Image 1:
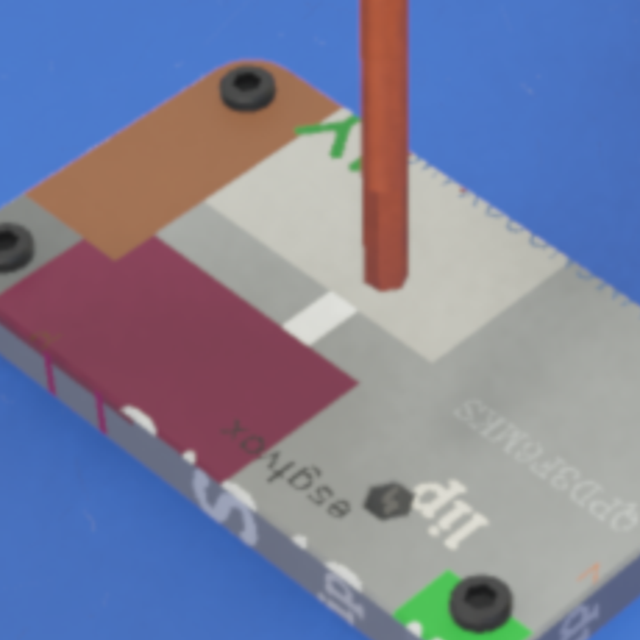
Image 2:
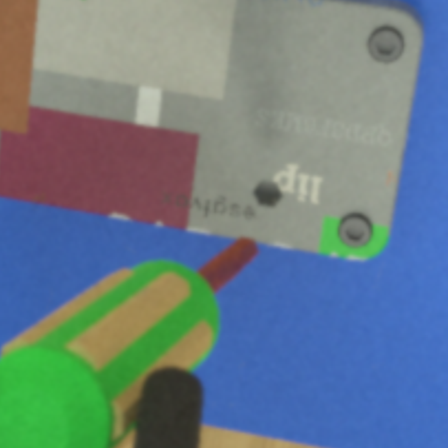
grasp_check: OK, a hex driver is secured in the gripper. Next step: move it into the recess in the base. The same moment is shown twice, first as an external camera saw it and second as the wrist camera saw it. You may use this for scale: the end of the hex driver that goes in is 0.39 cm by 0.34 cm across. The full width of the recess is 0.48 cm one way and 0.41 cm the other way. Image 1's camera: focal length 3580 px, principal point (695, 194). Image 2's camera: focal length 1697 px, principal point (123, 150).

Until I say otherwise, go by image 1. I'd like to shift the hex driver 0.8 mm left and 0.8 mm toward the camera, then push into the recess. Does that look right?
No. Swing the hex driver's tail end 2 deg left and 12 deg toward the camera, pivoting on its tip. Then make that move, and push it straight in.

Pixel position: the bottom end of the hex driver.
(385, 281)

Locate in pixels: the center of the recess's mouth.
(389, 500)

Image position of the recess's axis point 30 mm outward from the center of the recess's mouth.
(374, 258)

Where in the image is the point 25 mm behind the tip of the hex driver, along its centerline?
(383, 19)

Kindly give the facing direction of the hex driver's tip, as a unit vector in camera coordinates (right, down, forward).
[-0.04, 0.85, 0.53]

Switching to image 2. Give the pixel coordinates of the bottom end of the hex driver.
(246, 248)

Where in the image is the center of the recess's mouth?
(267, 193)

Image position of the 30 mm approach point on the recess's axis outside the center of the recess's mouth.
(242, 265)

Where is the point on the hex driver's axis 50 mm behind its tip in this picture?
(149, 329)

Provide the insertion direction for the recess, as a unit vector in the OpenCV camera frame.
[0.20, -0.32, 0.93]

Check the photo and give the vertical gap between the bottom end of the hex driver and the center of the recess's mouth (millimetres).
26.4 mm

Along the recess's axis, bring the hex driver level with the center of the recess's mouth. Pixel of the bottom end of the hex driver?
(268, 187)

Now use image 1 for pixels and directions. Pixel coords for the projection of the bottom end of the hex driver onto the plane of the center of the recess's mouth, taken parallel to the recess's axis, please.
(398, 492)

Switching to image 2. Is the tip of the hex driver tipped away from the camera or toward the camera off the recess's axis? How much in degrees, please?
Away, 8 deg

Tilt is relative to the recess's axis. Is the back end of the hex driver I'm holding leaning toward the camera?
Yes.

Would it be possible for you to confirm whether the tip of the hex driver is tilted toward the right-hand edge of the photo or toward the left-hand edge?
It is tilted toward the right-hand edge.

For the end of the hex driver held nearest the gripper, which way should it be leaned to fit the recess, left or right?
right
